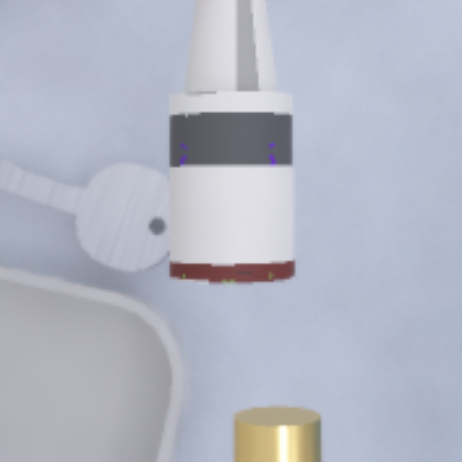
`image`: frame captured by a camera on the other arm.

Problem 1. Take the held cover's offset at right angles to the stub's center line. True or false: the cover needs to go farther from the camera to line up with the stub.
False

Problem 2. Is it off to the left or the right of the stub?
left

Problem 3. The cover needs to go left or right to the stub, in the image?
Right
